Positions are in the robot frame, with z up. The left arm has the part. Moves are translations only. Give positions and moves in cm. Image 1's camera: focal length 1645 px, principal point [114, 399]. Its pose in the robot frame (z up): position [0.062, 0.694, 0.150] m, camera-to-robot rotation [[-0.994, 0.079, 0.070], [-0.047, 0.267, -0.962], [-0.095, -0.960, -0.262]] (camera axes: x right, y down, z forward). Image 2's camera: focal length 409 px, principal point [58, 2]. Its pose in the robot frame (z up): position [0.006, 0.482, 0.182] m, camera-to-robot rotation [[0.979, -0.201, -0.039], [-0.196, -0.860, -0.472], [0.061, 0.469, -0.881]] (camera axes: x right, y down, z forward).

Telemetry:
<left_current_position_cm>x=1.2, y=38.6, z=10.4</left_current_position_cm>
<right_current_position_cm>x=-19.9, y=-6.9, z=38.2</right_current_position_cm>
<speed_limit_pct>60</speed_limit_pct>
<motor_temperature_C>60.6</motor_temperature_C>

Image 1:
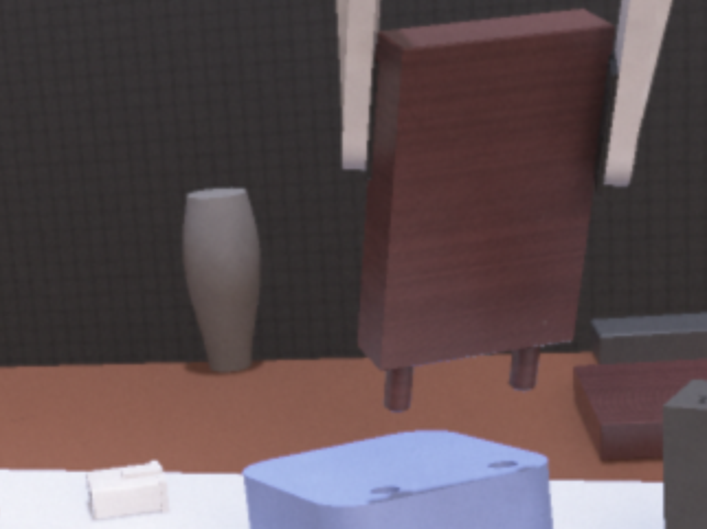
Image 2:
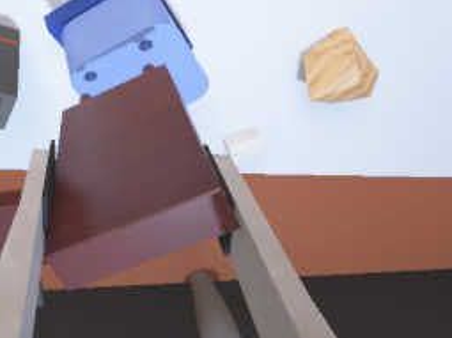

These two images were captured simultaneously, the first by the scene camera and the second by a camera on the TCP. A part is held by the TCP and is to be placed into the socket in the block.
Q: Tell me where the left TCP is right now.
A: x=1.2, y=38.6, z=10.4
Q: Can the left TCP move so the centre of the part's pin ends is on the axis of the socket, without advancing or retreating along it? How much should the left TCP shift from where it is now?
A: x=0.4, y=-0.4, z=-0.1
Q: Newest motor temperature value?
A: 60.6 C
